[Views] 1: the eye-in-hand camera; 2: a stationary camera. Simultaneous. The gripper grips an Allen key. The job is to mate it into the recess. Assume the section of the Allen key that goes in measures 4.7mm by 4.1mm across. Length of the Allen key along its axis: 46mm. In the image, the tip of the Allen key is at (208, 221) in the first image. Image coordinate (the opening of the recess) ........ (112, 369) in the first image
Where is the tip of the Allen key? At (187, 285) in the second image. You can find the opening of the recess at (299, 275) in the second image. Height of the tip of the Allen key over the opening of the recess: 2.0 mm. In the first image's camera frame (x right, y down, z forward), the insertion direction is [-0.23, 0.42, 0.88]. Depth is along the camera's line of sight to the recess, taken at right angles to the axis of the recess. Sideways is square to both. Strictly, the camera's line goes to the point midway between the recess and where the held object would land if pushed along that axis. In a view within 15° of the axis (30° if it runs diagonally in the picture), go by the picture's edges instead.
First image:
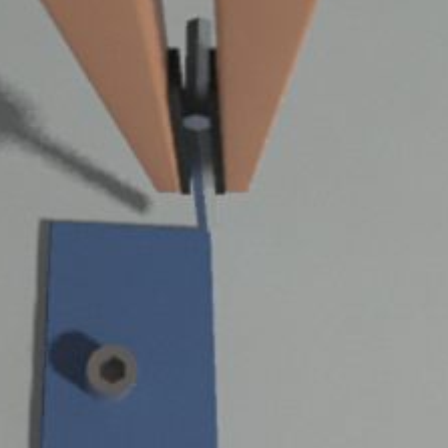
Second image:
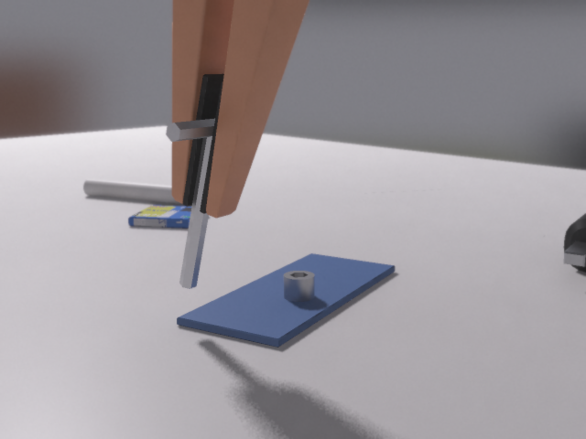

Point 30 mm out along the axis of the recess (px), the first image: (133, 318)
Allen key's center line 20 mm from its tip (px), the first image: (204, 176)
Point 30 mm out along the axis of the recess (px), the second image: (298, 172)
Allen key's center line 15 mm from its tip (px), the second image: (196, 234)
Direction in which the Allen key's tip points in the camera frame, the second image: [-0.20, 0.93, 0.32]
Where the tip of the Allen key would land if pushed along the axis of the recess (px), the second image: (188, 292)
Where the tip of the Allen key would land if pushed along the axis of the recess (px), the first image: (206, 225)
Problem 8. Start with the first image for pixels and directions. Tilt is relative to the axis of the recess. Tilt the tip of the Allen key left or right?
Left
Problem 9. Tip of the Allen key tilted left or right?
Right
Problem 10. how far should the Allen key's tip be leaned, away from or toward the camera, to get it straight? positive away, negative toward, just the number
-5.7°
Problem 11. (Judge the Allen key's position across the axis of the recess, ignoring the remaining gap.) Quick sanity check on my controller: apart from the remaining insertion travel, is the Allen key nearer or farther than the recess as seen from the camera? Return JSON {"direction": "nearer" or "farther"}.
{"direction": "farther"}
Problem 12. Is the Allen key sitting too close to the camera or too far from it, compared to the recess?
Too far
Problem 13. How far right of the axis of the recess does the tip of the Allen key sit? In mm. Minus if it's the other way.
4.6
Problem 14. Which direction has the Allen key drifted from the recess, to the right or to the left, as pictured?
It has drifted to the right.
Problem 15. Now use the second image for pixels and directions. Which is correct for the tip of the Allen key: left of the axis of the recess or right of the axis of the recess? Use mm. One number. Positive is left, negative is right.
31.0
